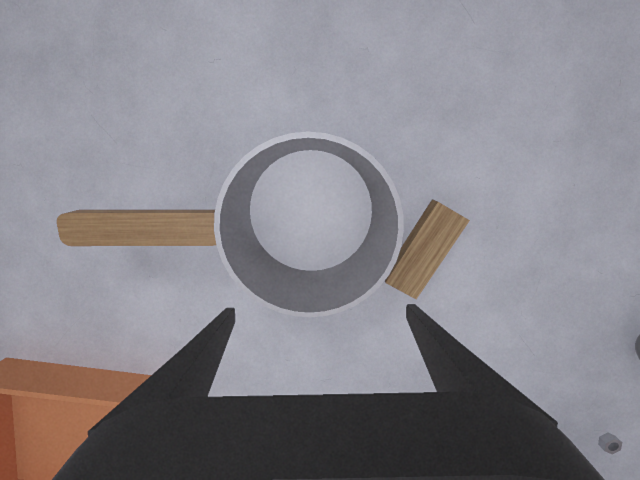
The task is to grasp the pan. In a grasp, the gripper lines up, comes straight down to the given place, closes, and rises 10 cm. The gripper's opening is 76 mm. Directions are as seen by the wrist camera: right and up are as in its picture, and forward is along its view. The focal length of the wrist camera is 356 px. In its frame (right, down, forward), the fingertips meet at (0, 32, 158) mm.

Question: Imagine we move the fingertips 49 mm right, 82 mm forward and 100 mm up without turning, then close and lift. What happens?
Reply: A finger hits the pan on the way in.

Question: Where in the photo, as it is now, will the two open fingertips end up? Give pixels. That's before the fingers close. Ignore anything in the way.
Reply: (336, 141) and (449, 139)

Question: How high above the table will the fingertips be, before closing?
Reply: 43 mm
